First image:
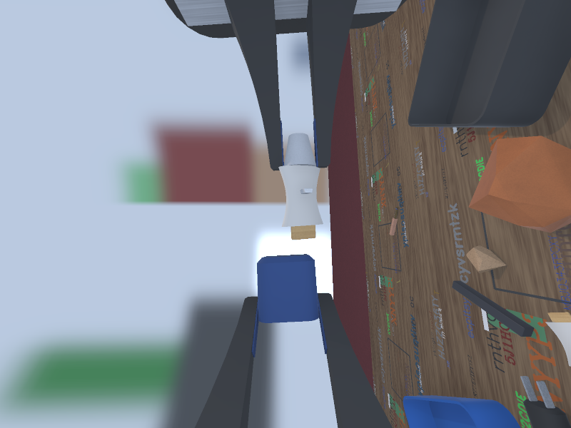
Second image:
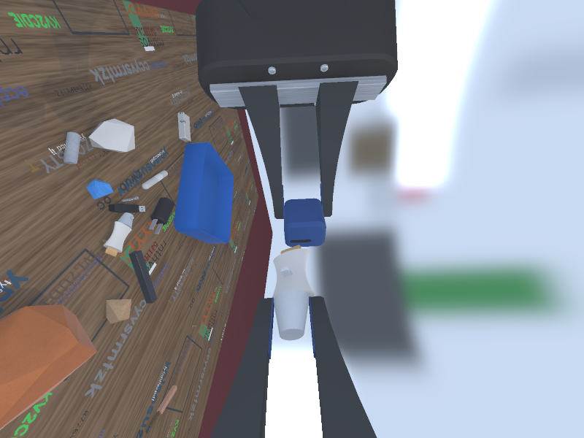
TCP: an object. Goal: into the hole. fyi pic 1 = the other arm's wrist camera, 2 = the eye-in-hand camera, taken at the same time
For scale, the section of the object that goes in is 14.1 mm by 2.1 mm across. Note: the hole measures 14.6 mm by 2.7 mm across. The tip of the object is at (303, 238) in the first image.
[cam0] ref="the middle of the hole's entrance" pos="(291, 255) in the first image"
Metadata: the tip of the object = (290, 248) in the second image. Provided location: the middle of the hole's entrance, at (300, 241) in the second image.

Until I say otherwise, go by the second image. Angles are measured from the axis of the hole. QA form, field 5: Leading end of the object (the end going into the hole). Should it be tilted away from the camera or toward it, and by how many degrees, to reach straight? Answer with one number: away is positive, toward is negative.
-8°
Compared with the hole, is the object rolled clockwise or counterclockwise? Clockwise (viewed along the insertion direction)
counterclockwise
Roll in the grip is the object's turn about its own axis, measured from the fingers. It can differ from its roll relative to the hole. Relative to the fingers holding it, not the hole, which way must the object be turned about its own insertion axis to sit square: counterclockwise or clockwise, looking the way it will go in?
Clockwise
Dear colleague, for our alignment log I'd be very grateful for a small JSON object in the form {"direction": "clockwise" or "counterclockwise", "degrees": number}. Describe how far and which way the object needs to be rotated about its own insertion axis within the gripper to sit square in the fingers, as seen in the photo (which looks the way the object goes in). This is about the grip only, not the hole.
{"direction": "clockwise", "degrees": 21}
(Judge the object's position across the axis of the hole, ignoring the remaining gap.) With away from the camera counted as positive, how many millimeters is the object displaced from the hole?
-2.0 mm
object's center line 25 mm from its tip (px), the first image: (301, 192)
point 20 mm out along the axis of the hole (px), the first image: (289, 218)
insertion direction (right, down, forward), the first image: [0.05, 0.99, -0.16]
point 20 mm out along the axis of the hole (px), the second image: (302, 265)
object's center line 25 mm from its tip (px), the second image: (291, 279)
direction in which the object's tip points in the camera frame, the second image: [-0.01, -0.54, 0.84]
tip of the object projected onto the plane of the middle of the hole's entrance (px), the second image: (290, 239)
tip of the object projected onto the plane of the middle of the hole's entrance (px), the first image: (305, 254)
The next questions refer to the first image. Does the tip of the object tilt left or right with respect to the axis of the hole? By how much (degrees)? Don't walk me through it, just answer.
1 degree left
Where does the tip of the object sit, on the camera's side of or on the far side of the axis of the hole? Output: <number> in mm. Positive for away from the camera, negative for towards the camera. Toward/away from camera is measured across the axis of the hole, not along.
-1.7
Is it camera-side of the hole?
Yes.
